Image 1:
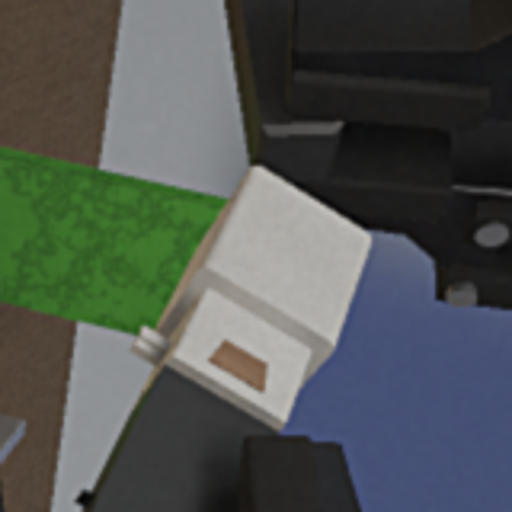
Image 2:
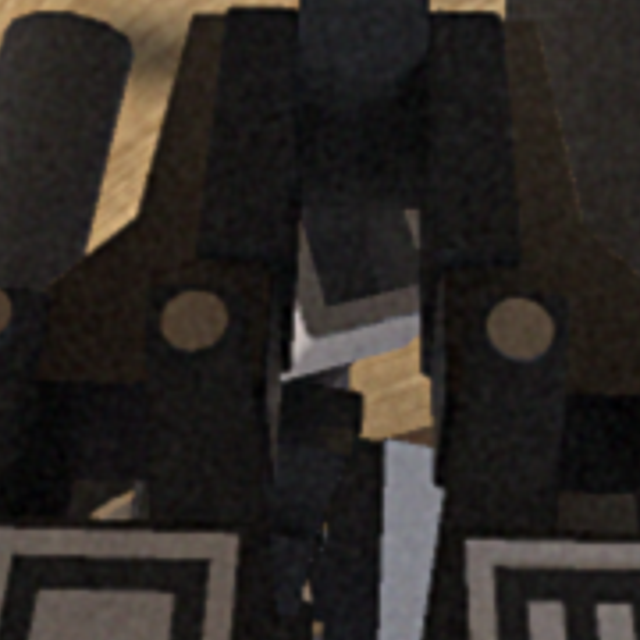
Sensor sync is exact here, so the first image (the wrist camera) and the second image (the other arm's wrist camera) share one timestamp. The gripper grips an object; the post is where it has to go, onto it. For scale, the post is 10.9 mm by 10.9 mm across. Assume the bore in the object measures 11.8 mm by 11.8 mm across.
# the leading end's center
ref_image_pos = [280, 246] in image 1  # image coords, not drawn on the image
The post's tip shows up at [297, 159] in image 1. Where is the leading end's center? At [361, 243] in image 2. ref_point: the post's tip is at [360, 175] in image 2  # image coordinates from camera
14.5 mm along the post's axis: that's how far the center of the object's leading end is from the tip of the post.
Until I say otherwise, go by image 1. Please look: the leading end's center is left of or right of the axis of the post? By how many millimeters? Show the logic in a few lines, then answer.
Leading end at [280, 246], post at [297, 159]
Gap along the axis ≈ 14.5 mm
Pushed straight on, it lands at [266, 161]
Its miss has a component of 30.9 px left
Scale that way ≈ 7.52 px/mm
Offset = 30.9 / 7.52 = 4.1 mm
Answer: Left, 4.1 mm
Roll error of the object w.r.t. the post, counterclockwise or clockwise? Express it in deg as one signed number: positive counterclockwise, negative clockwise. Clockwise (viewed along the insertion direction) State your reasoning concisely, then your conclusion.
Across its leading end, its midline runs from [221, 210] to [338, 282]
Matched to the post, that would run from [214, 229] to [347, 264]
So it's rolled about 21° clockwise
Answer: -21
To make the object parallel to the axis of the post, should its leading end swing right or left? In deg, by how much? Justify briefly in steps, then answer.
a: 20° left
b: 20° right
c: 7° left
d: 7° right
Leading end at [280, 246]
30 mm back along its center line: [212, 402]
If it were straight, that would be at [313, 449]
The difference has a component of 88.9 px left
At about 8.78 px/mm, that's 88.9 / 8.78 = 10.1 mm
Its rear end leans asin(10.1 / 30) = 20° that way, so its leading end points right
Answer: a
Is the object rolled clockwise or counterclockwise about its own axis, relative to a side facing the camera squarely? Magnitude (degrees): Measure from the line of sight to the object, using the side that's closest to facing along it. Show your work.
Across its leading end, its midline runs from [221, 210] to [338, 282]
Square to the camera, that would run from [217, 219] to [344, 273]
So it's rolled about 10° clockwise
Answer: Clockwise, 10°
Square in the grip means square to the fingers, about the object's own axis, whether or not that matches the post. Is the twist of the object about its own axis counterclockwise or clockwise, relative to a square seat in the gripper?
Clockwise
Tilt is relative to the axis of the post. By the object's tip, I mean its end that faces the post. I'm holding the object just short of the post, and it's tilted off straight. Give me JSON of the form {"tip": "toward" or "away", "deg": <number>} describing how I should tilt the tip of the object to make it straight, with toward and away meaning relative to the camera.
{"tip": "toward", "deg": 19}
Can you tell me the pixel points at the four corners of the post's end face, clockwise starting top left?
[268, 135], [336, 133], [324, 181], [260, 183]
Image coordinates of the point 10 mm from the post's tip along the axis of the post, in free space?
[307, 216]
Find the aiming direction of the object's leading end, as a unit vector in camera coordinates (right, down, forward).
[0.34, -0.71, 0.61]
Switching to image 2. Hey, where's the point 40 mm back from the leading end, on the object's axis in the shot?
[299, 328]
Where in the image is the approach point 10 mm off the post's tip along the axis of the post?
[358, 243]
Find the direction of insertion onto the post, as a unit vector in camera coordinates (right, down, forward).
[0.01, -0.79, -0.62]
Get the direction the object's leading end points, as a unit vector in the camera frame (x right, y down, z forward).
[0.21, -0.45, -0.87]
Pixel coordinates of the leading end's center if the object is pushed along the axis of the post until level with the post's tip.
[364, 146]
